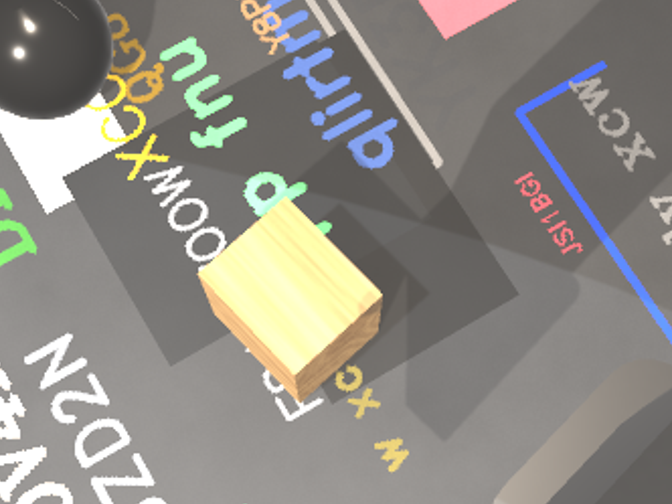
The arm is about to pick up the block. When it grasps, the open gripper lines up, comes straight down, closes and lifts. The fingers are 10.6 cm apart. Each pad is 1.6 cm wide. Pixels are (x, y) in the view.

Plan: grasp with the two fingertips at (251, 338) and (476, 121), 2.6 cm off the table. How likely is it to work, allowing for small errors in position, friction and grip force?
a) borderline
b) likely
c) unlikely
a
